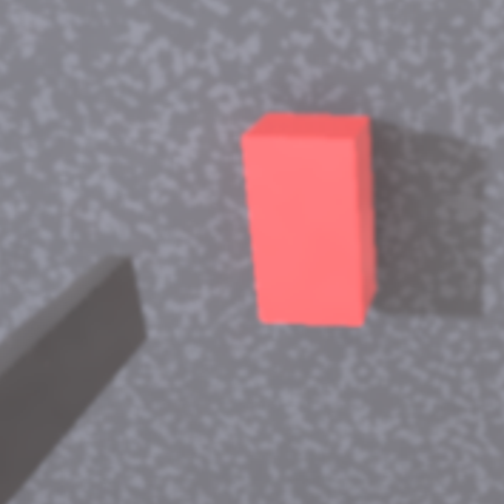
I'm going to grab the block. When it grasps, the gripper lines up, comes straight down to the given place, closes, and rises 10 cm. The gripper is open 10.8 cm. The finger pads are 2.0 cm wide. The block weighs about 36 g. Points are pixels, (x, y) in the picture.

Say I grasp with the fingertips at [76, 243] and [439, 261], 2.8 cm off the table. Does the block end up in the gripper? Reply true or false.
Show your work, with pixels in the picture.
Way in: clear.
Between the pads: nothing. They close 0.9 cm short of it.
Answer: false
